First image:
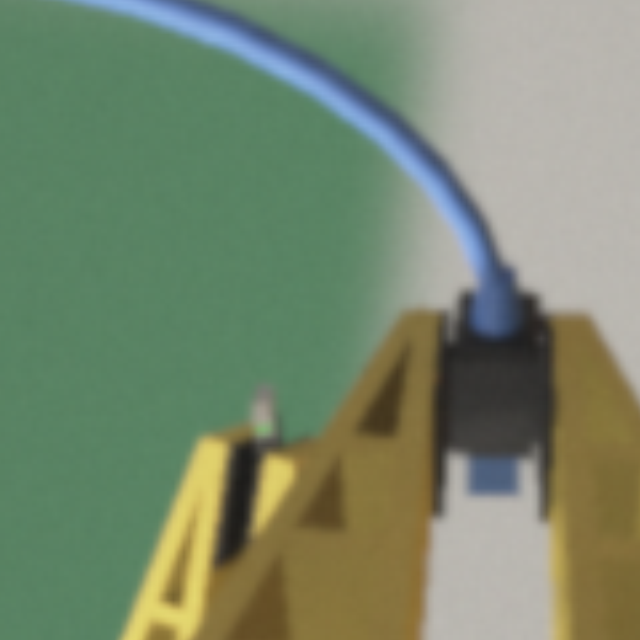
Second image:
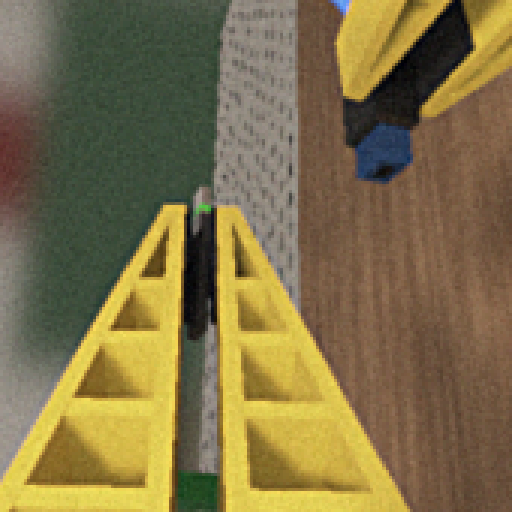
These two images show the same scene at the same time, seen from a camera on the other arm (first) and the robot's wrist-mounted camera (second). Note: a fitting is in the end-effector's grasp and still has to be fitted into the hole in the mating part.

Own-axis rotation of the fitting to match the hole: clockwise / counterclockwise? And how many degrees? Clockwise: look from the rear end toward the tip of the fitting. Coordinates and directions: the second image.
Hard to tell from this view: somewhere between 23.0 degrees clockwise and 20.0 degrees counterclockwise. A closer look or another angle would help.

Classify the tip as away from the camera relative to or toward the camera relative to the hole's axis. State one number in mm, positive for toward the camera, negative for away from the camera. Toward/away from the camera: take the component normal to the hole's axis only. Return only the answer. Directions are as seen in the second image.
0.0

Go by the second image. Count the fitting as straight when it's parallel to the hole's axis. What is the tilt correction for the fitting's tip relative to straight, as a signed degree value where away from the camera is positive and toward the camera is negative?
-2.4°

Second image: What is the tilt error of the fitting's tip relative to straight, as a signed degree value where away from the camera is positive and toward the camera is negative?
+2.4°
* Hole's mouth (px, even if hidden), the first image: (494, 471)
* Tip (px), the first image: (263, 393)
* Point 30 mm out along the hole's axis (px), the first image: (491, 619)
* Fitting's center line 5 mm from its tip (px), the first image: (266, 421)
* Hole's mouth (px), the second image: (384, 171)
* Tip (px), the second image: (203, 191)
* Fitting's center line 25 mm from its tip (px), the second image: (197, 310)
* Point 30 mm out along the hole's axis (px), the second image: (395, 323)
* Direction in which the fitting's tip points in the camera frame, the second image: [0.05, -0.92, 0.39]
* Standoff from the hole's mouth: 2.7 mm
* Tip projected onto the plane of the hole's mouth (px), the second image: (203, 179)
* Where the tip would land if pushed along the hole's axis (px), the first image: (260, 378)

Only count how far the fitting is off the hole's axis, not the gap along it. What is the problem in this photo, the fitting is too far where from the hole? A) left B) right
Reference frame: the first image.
A

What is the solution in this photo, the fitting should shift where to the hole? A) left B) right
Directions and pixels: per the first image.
B
